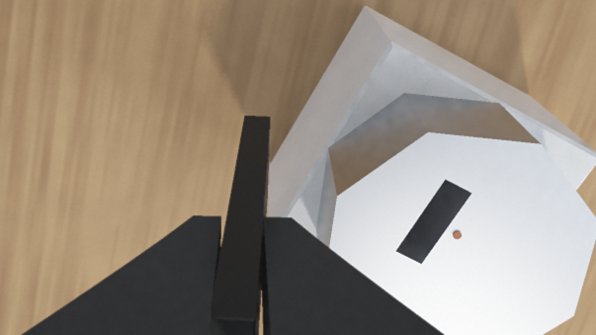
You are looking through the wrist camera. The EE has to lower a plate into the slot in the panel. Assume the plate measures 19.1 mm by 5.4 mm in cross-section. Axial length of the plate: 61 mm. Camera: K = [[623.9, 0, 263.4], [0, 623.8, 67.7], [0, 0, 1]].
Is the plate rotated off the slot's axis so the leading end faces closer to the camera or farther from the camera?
closer

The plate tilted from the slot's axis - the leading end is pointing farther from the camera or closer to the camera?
closer

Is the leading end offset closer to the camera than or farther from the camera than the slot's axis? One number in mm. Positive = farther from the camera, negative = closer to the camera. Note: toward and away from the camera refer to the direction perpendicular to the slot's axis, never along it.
-27

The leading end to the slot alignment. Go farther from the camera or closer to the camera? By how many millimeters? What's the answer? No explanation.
27 mm farther

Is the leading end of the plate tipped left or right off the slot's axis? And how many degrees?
1 degree right

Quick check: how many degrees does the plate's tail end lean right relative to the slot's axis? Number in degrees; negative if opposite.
-1

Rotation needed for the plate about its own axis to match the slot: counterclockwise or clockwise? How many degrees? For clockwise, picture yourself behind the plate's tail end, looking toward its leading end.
27 degrees clockwise

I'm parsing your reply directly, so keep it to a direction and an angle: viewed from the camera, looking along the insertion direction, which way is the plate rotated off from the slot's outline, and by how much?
counterclockwise 27°

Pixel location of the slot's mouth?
(433, 222)

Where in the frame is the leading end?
(256, 157)

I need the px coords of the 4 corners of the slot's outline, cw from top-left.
(445, 178), (472, 193), (421, 264), (395, 251)

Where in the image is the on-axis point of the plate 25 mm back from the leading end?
(249, 221)

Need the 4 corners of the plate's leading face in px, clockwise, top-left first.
(244, 115), (270, 116), (267, 197), (242, 196)

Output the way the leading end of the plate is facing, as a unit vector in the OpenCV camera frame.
[0.04, -0.31, 0.95]

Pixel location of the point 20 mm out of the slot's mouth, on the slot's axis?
(457, 275)

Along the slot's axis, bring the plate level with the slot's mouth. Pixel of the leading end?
(257, 148)
